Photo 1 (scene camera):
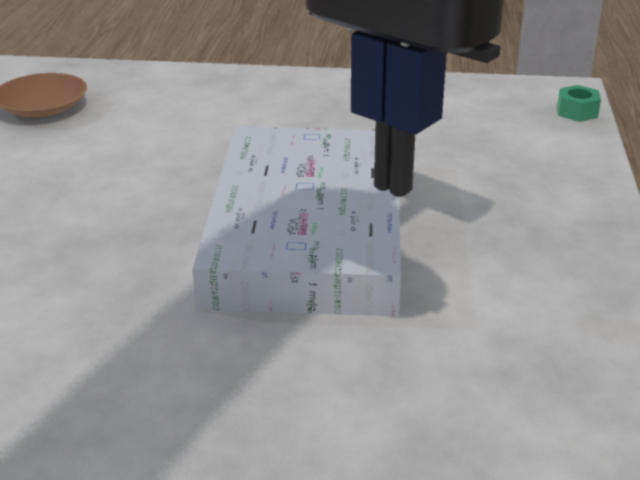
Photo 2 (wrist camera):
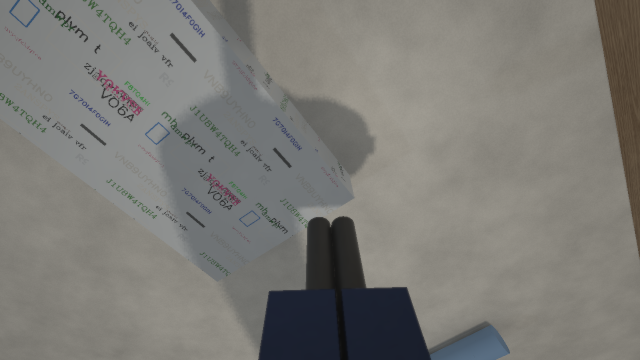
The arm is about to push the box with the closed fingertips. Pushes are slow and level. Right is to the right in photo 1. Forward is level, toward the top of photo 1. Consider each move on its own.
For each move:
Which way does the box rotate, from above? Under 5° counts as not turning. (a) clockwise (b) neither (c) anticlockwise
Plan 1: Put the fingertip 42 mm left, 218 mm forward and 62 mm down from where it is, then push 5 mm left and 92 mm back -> b
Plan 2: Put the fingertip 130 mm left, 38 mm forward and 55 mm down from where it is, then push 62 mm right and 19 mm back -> c
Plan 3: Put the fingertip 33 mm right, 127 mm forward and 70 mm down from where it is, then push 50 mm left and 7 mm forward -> c
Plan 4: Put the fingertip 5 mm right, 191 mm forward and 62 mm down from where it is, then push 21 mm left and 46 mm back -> b
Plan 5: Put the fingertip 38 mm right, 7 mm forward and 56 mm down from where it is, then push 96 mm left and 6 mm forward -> a
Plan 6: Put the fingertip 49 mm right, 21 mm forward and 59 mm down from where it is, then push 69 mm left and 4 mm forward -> a
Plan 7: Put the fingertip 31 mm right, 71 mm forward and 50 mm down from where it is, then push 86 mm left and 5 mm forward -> b
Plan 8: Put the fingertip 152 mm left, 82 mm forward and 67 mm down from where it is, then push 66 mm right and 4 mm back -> b
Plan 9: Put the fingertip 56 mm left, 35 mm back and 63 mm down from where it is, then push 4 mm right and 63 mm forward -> b
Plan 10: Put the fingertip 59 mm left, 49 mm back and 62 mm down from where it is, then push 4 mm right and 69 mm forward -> b
